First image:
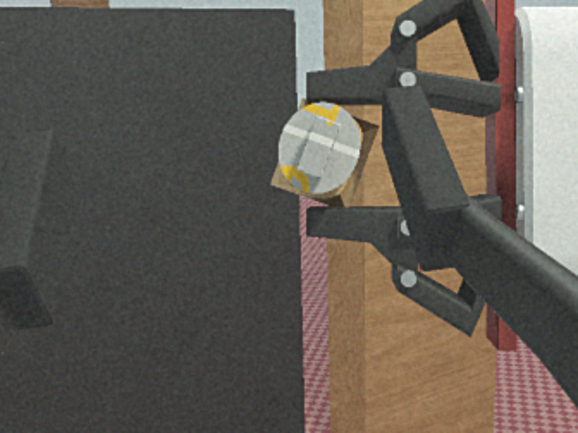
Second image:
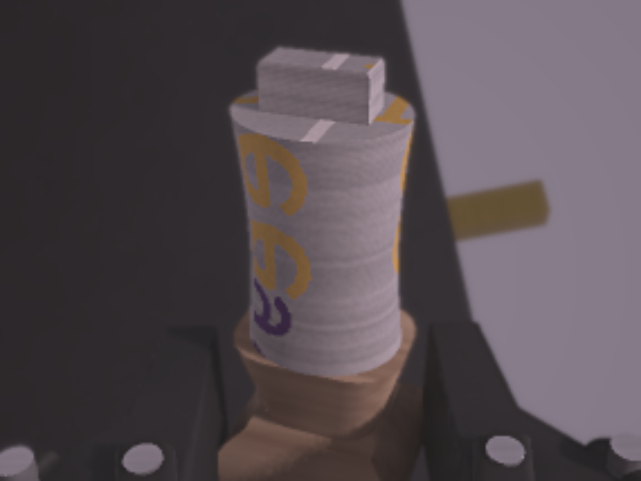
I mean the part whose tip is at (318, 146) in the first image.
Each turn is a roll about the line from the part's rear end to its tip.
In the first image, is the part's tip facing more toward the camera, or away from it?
toward
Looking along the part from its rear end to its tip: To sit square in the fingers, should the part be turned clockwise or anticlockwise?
clockwise
